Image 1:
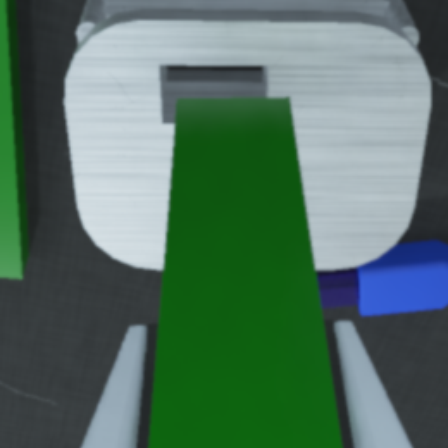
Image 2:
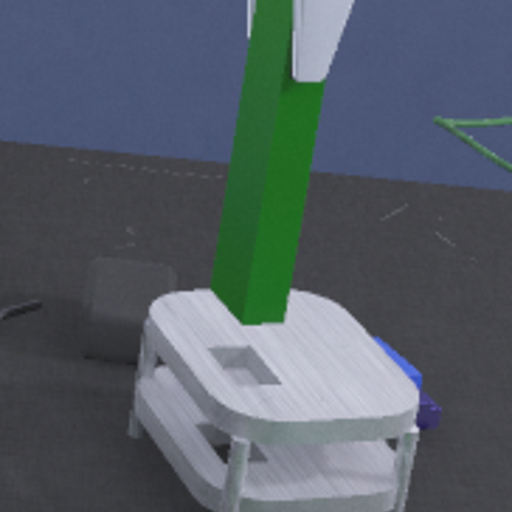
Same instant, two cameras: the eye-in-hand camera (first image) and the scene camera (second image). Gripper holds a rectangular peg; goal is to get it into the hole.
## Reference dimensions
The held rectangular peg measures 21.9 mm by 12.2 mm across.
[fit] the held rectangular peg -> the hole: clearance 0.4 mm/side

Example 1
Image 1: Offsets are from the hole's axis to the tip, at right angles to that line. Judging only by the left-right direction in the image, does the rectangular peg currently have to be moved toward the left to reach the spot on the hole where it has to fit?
Yes
